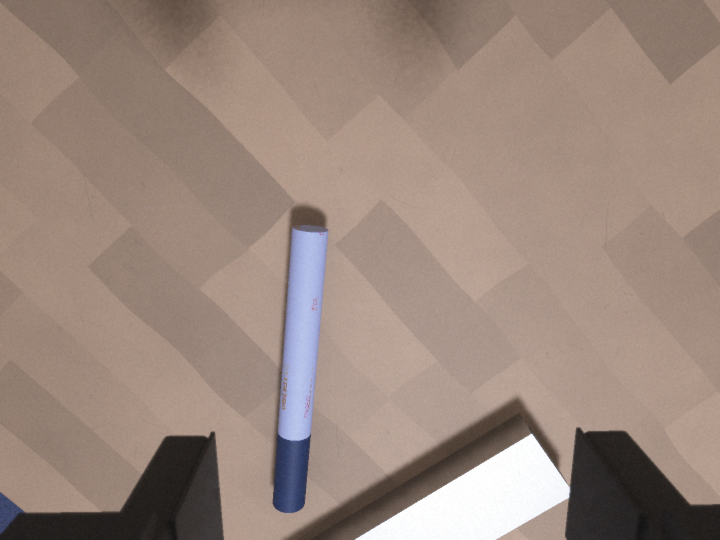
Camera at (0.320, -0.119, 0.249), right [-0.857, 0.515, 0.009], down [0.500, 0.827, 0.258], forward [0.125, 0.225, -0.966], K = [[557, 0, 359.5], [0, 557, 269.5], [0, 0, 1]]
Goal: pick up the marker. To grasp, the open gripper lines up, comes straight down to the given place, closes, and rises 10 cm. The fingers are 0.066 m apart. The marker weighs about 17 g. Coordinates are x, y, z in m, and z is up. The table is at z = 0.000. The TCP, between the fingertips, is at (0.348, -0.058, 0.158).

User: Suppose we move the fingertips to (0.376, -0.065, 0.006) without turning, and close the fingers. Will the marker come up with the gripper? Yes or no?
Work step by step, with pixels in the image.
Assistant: Open fingertips: (238, 291) and (384, 290)
Their height above the table: 0.006 m
Way in: clear.
The fingers overlap it by 0.010 m from their tips.
Width at the pads: 0.018 m
Once gripped, the pads press on it head-on.
Weight: about 17 g
Center of mass: (298, 375), 0.041 m horizontally from the middle of where it's gripped
The pads can hold that.
Answer: Yes

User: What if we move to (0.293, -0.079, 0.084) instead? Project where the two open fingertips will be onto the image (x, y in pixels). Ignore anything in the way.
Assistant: (391, 192) and (615, 190)

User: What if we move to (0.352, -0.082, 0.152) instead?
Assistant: (140, 385) and (488, 381)

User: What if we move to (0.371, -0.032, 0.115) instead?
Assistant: (241, 498) and (478, 495)

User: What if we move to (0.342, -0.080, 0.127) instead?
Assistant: (219, 322) and (503, 320)

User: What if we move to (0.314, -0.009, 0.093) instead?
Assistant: (449, 423) and (659, 421)
